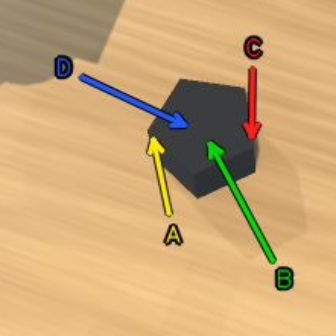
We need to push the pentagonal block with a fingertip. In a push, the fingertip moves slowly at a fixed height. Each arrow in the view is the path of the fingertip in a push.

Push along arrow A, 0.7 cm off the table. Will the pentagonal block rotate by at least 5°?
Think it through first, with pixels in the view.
The push goes from [169, 213] to [153, 139].
In the view, it goes mostly up.
The center of mass is at [205, 136]. Projected to the push's height, it's at [206, 141].
The push's line passes left of the center of mass.
Pushing up, left of the center of mass, turns it clockwise.
Answer: Yes.
